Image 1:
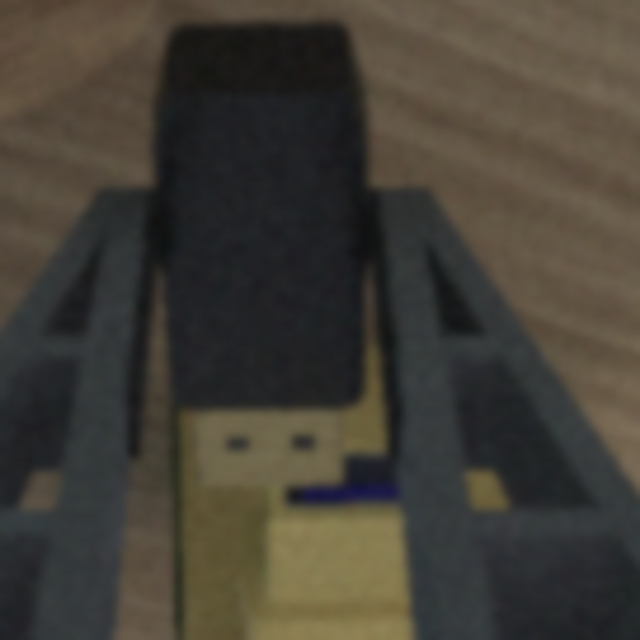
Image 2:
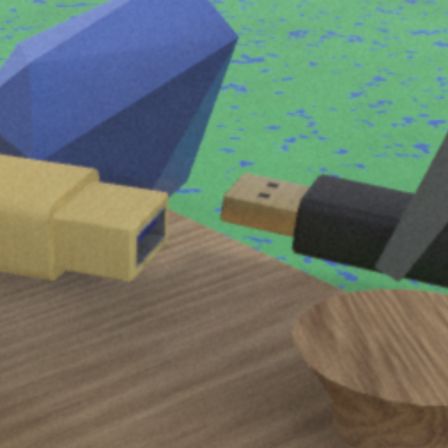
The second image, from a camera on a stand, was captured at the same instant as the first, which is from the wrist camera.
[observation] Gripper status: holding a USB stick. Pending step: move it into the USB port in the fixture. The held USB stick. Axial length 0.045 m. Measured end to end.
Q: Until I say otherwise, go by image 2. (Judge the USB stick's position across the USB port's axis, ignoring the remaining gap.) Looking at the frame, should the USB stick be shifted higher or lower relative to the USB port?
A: Lower

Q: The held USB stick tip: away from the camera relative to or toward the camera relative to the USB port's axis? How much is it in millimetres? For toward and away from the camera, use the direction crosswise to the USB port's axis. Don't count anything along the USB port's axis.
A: 5 mm away

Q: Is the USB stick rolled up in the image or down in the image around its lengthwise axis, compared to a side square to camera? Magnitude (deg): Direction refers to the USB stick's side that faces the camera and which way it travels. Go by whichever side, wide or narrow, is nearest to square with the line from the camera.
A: 21 deg down

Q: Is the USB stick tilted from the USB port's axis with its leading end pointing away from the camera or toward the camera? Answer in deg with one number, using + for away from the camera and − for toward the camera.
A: -2

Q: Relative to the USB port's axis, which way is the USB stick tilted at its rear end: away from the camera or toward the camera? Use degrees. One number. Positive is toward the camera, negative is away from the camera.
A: -2

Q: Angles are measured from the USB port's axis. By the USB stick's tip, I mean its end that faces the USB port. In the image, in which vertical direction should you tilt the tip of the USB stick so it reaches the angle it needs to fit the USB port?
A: Down

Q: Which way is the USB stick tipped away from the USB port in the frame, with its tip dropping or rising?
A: rising
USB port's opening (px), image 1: (357, 479)
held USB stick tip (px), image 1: (271, 465)
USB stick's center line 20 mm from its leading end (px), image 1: (266, 302)
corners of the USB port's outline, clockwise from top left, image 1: (284, 458), (425, 453), (430, 500), (287, 506)
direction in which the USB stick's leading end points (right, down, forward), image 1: [0.02, 0.70, 0.71]
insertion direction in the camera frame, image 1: [0.01, 0.65, 0.76]
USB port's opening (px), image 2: (151, 236)
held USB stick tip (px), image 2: (231, 196)
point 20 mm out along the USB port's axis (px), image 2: (274, 256)
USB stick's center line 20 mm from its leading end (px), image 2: (355, 223)
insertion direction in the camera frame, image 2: [-0.94, -0.17, 0.28]
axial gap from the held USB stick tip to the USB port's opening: 11 mm
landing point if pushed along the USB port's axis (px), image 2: (168, 186)
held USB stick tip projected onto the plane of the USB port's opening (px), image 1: (271, 536)
